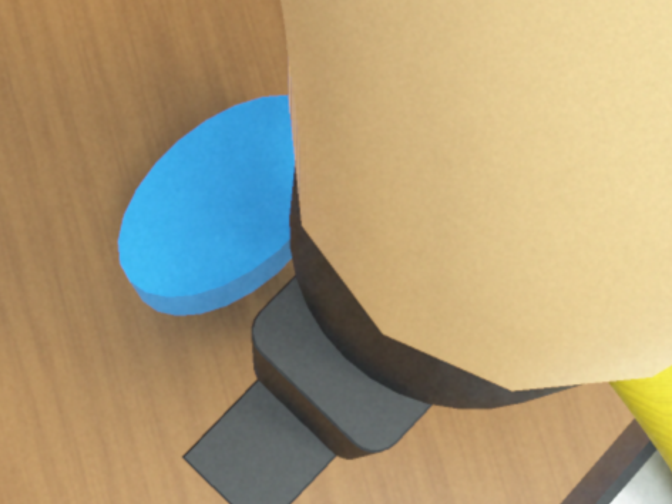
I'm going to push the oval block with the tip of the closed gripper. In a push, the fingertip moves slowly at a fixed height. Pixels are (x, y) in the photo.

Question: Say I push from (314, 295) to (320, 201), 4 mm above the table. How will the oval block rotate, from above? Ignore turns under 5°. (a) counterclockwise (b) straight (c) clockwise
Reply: a
